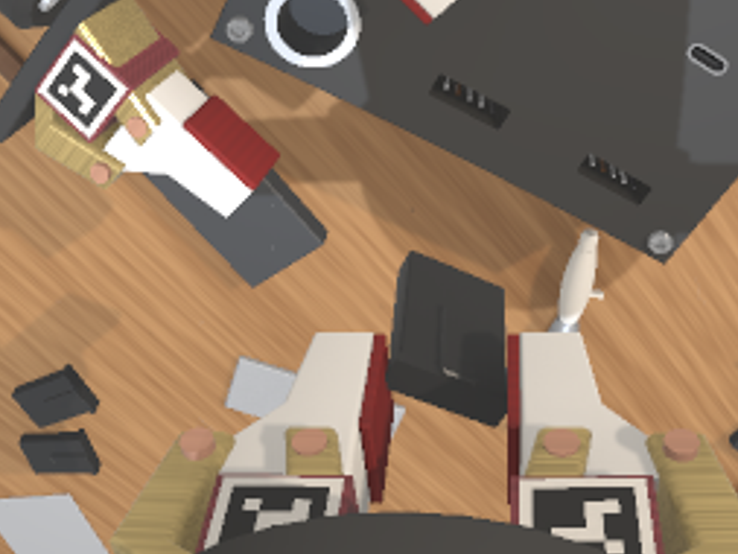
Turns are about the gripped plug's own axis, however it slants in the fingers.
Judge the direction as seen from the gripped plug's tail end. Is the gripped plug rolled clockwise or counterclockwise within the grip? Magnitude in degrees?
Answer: Clockwise, 29 deg
